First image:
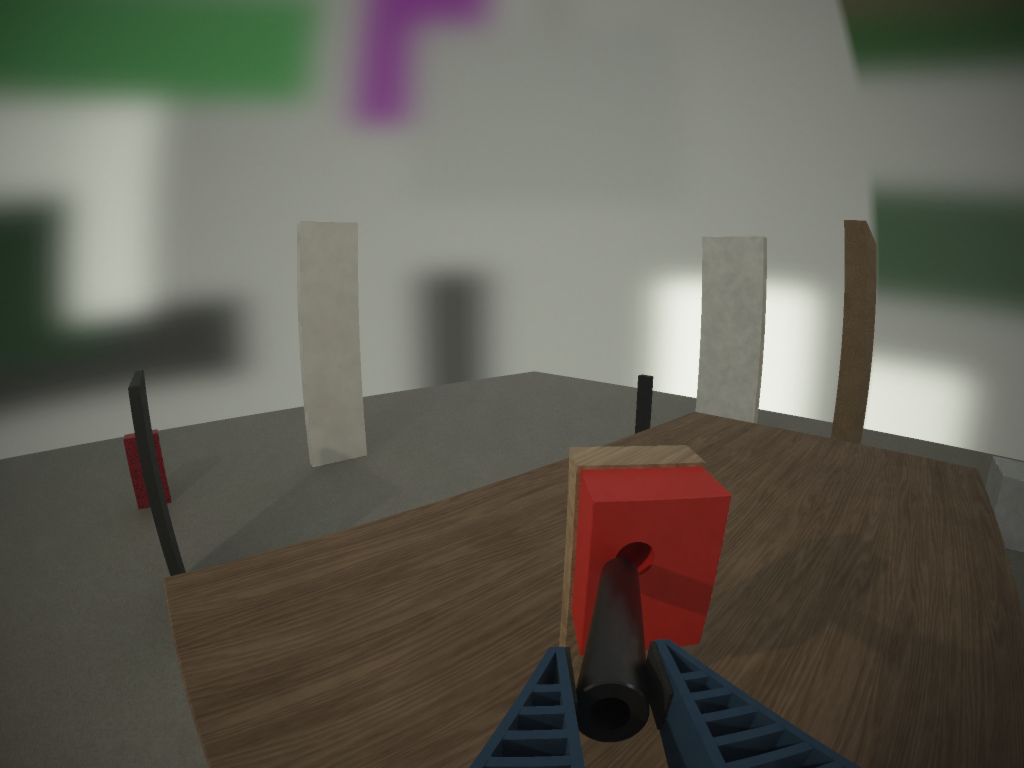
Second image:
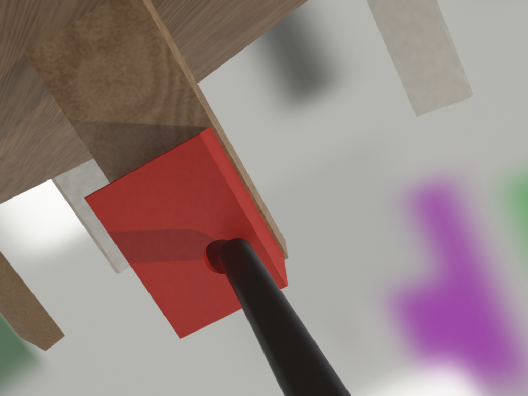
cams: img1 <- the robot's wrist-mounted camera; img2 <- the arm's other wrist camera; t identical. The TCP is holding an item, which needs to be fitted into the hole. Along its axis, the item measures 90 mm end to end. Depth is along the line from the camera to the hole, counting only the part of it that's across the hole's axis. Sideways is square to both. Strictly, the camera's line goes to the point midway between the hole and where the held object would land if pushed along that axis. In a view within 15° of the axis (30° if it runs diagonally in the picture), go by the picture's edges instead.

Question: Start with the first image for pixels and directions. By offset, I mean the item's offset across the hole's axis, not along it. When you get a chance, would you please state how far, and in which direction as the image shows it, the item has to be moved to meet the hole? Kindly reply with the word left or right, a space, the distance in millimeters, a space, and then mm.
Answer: right 7.2 mm
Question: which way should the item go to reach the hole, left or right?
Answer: right
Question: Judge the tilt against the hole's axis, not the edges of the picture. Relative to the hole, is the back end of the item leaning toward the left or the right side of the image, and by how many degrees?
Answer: Toward the left side, 5 degrees
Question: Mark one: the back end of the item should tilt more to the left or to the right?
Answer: right
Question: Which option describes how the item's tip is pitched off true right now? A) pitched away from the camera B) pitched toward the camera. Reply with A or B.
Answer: A
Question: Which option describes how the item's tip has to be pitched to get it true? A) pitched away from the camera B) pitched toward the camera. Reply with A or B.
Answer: B
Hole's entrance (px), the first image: (635, 559)
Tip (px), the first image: (619, 575)
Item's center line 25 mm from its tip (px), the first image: (618, 598)
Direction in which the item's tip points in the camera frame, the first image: [0.23, 0.10, 0.97]
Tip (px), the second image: (235, 253)
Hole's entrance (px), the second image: (222, 256)
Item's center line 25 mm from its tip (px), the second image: (257, 292)
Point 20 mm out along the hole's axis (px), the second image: (216, 279)
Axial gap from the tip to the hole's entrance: 7.9 mm
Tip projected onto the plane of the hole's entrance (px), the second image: (236, 245)
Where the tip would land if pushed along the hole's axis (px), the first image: (615, 563)
